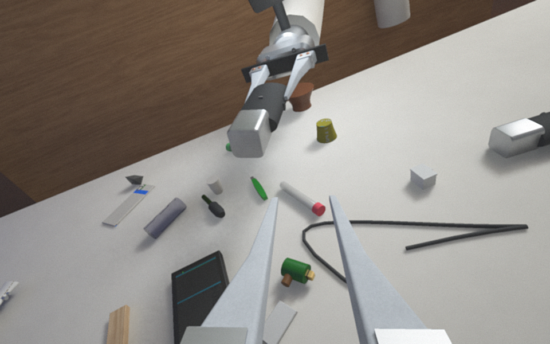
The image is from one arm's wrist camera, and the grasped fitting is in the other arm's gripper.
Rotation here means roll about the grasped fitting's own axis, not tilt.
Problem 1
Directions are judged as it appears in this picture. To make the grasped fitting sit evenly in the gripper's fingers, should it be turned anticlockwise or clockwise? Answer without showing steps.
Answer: Anticlockwise
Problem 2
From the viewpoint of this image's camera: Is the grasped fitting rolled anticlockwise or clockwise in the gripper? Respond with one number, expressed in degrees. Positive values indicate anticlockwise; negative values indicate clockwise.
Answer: -11
